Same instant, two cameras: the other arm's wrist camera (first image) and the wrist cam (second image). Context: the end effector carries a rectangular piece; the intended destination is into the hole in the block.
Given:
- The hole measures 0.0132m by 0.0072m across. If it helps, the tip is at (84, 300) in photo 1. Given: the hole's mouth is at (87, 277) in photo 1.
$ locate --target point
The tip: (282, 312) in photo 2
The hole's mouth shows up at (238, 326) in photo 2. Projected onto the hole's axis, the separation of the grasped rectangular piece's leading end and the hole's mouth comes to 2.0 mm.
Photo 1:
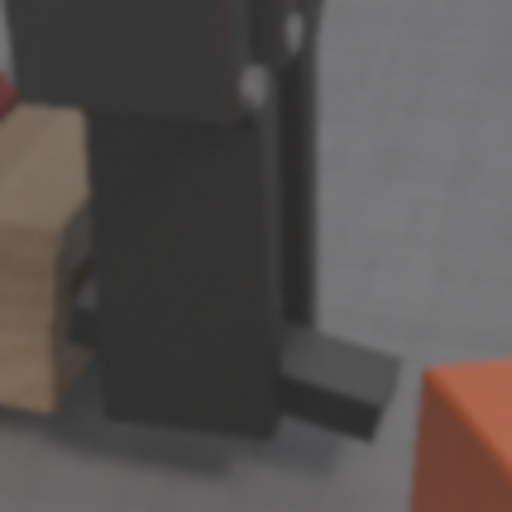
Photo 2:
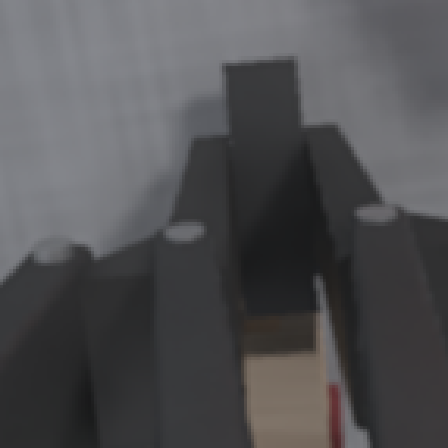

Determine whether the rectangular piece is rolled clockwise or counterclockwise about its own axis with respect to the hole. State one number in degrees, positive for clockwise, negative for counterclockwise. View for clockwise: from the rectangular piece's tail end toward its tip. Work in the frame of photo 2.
-4

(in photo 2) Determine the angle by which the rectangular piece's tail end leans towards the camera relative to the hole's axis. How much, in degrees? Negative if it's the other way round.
-9

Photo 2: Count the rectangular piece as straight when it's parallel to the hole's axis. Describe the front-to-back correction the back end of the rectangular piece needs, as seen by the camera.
Leaning toward the camera

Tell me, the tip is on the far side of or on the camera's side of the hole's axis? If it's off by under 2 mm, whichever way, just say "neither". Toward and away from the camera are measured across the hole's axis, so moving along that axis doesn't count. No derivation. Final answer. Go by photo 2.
neither
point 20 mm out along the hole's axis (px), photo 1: (237, 303)
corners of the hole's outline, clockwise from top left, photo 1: (105, 232), (103, 281), (70, 323), (72, 272)
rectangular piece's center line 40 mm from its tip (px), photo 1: (386, 400)
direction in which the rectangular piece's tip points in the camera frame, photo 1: [-0.94, -0.29, 0.20]
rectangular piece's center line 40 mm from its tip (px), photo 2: (259, 61)
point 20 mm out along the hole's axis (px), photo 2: (226, 204)
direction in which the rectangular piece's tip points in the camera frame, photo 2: [0.09, 0.99, -0.06]
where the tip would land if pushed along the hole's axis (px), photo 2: (283, 324)
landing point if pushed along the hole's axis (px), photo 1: (69, 297)
